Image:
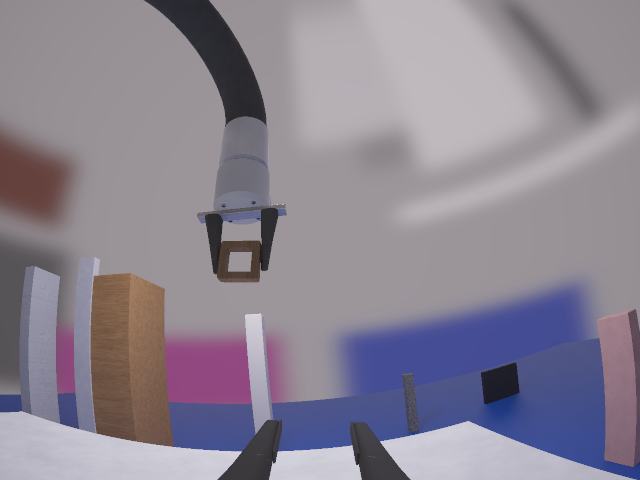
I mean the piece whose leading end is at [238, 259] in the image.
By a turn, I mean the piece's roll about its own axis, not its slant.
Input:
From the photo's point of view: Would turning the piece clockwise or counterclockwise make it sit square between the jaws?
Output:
Counterclockwise
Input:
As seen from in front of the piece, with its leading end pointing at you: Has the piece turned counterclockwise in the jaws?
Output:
No
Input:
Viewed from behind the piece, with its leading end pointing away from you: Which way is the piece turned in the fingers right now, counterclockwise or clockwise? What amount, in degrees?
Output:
Counterclockwise, 5 deg
